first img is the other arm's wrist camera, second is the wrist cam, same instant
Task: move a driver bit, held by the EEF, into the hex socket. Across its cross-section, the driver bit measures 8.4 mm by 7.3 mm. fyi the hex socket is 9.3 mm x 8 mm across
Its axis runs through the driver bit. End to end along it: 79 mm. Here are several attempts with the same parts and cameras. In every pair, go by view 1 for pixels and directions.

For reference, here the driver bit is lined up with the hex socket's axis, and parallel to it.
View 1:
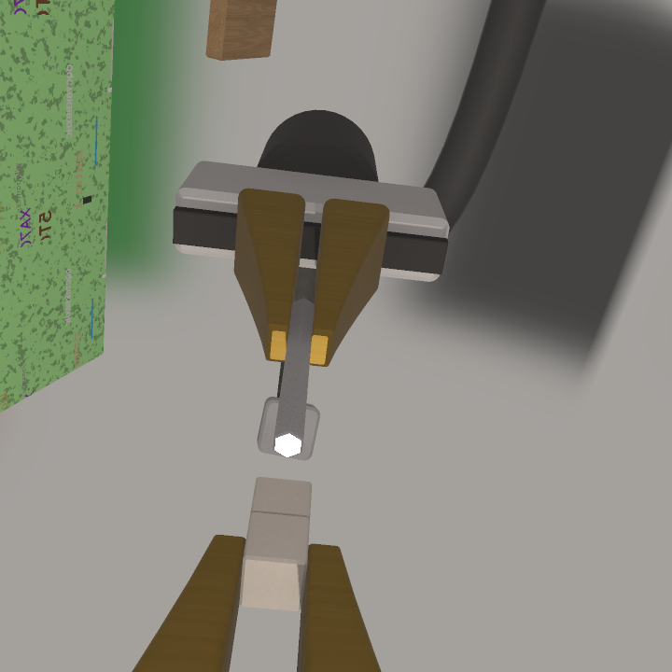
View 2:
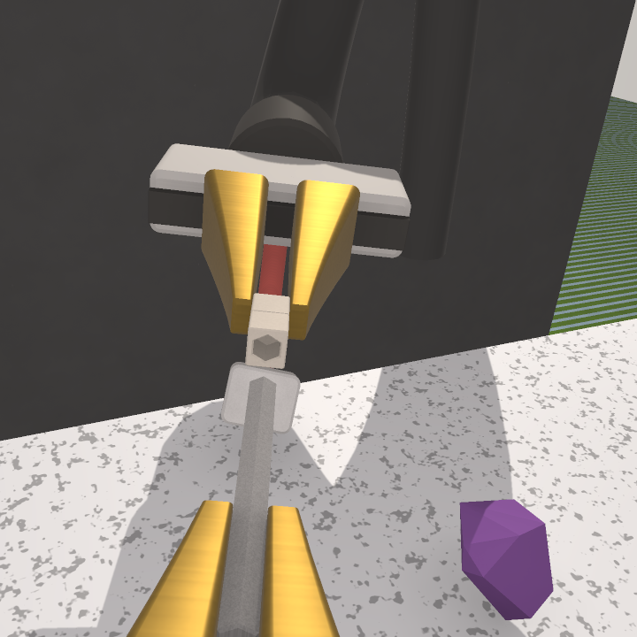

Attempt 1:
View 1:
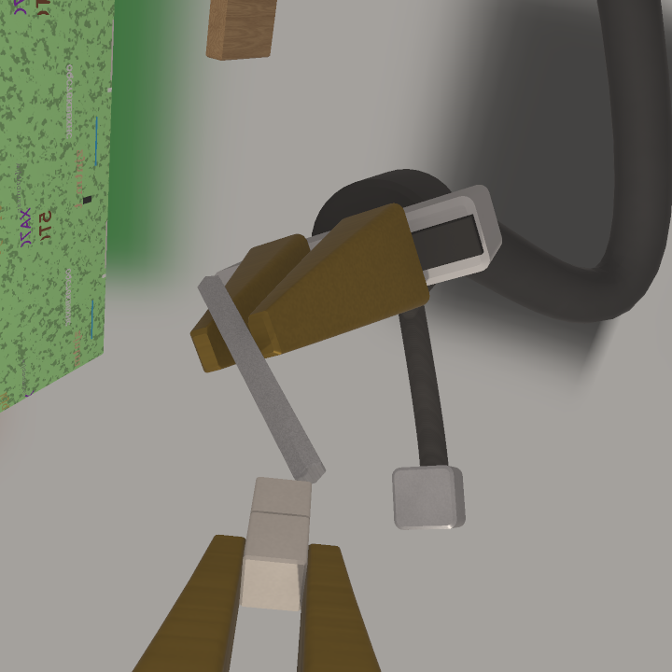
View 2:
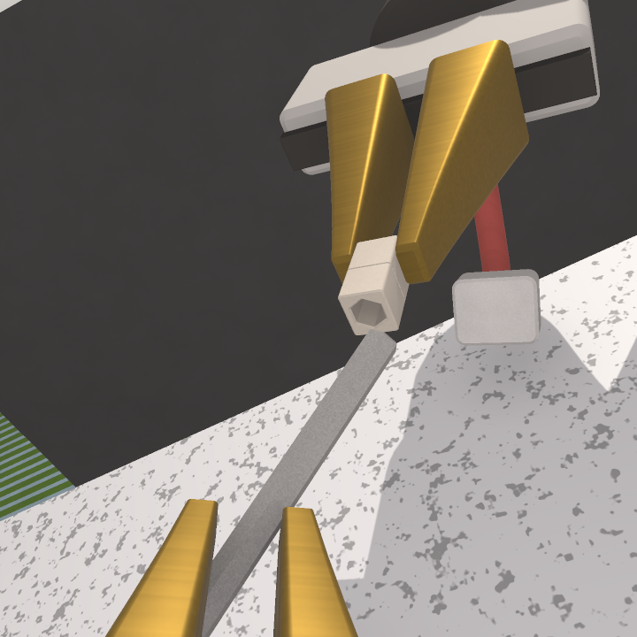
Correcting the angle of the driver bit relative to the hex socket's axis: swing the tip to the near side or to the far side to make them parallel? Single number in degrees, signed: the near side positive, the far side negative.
12
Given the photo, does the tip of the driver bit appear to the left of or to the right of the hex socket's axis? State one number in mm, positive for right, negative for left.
6.1
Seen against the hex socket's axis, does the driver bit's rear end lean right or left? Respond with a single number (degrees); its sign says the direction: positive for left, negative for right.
26
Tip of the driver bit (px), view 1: (311, 475)
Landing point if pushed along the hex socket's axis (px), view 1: (309, 504)
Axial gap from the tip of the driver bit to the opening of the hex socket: 10.0 mm

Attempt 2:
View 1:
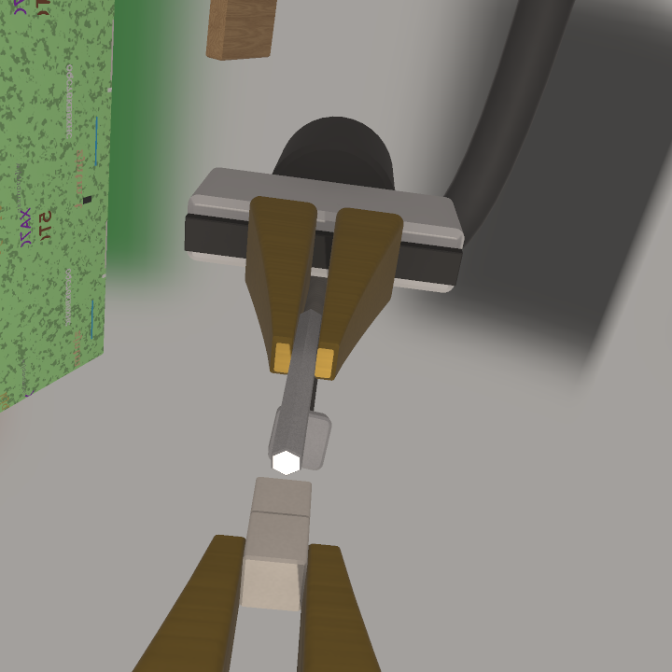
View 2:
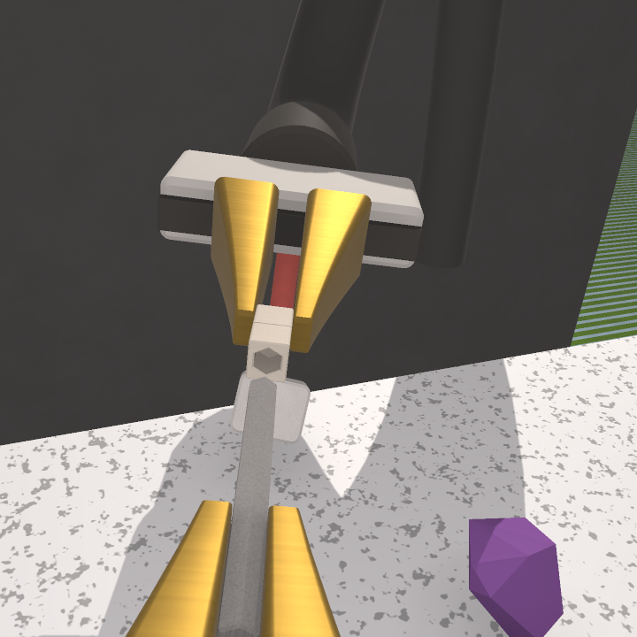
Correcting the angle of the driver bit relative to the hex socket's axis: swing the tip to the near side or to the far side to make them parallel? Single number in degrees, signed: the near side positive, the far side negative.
0
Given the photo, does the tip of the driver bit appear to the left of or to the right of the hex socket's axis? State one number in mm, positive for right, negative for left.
0.0
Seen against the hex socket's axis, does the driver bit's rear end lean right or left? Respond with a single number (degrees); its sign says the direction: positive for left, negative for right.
-2
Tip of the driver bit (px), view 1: (286, 463)
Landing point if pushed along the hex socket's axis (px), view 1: (281, 507)
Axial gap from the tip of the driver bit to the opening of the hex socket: 15.8 mm

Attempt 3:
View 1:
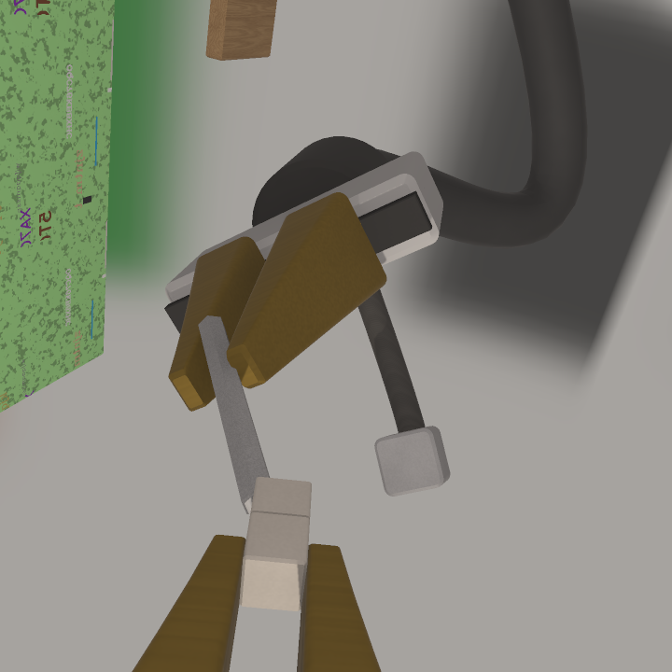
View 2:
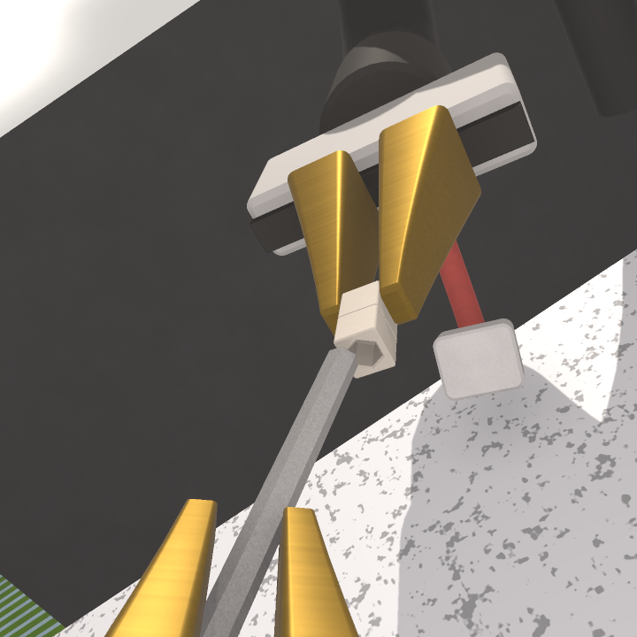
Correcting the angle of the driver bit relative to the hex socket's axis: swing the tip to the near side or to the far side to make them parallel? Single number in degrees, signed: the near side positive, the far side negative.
2
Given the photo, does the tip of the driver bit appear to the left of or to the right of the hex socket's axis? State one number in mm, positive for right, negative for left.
-4.7
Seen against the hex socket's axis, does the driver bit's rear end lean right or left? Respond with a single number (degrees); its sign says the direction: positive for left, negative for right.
17
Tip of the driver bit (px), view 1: (260, 503)
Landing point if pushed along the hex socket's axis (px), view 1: (259, 507)
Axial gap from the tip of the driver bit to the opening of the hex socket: 1.2 mm
